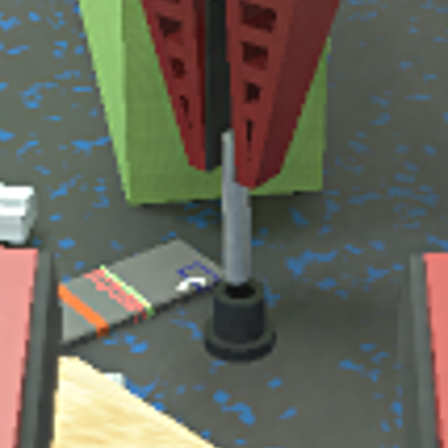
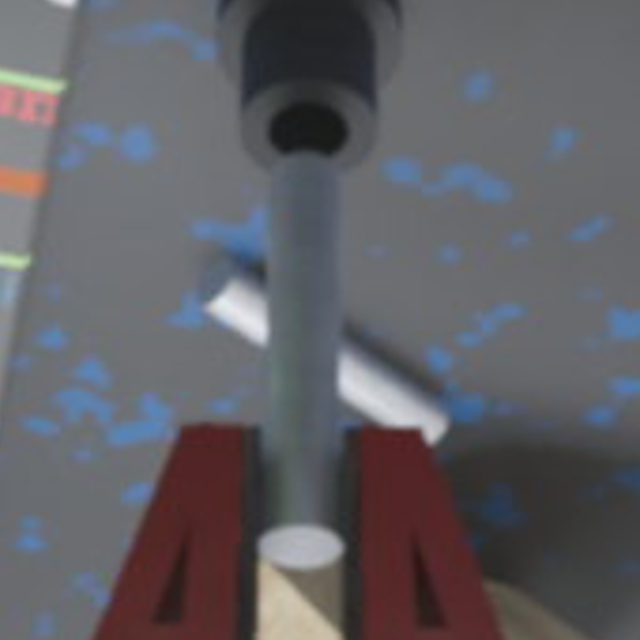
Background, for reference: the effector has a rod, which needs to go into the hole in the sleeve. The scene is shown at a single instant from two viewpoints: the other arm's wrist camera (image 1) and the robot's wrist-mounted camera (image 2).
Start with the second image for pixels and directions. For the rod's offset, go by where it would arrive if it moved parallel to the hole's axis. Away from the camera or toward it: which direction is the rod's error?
Away from the camera.
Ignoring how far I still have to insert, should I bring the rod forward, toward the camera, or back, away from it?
I should bring it forward.
